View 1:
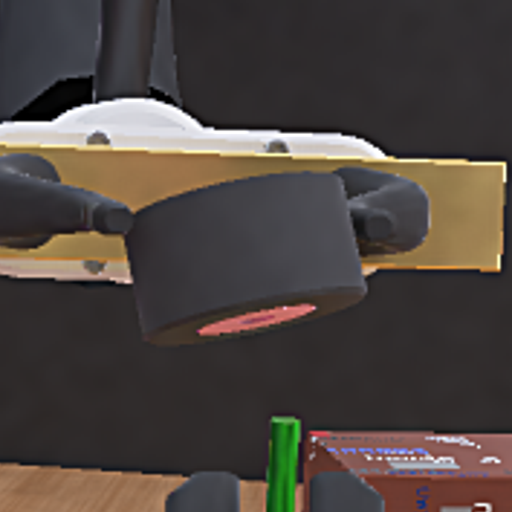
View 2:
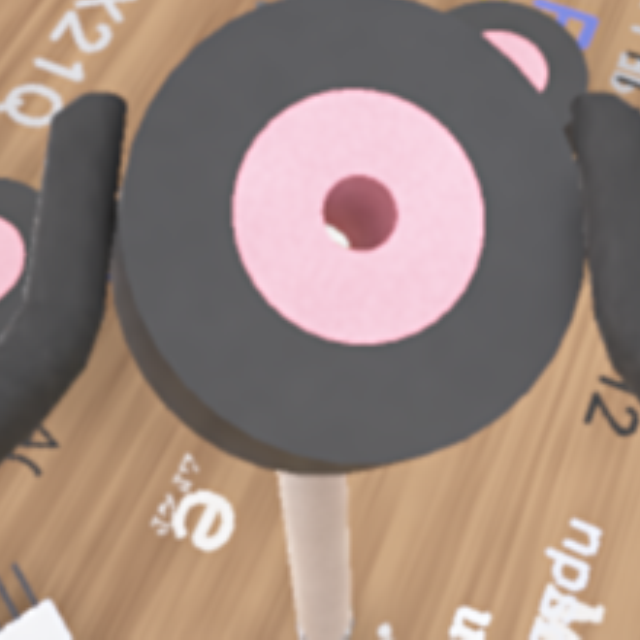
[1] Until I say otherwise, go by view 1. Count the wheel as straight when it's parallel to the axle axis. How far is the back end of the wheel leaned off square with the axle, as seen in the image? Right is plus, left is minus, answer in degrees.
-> -15°
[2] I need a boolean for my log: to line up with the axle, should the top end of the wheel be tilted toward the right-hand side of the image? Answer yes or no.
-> yes
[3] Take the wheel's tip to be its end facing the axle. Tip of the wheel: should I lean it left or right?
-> Left.
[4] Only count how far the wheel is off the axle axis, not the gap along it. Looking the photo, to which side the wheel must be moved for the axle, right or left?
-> Right
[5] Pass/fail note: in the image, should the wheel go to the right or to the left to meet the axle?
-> To the right
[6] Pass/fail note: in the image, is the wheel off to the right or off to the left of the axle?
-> Off to the left
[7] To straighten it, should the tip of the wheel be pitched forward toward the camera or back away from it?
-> The tip should be pitched back away from the camera.
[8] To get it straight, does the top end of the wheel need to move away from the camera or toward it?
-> Toward
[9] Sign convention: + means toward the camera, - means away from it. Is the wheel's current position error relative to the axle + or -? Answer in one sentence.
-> The error is -.
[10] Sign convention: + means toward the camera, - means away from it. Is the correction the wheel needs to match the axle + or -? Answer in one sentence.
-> The correction is +.
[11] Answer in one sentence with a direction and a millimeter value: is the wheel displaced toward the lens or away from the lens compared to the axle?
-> It is displaced 9.2 mm away from the lens.
